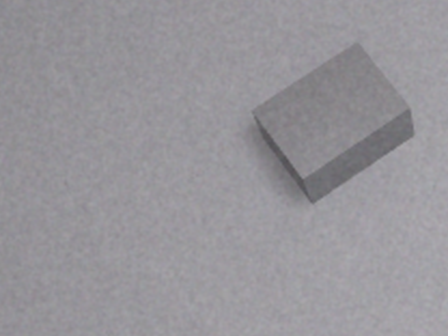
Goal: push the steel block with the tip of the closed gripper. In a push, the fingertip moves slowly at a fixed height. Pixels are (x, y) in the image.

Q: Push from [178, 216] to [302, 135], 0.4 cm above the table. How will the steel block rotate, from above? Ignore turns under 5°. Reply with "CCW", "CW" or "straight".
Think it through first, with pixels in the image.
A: In the image, it goes mostly right.
The center of mass is at [334, 123]. Projected to the push's height, it's at [337, 132].
The push's line passes above the center of mass.
Pushing right, above the center of mass, turns it clockwise.
Answer: CW
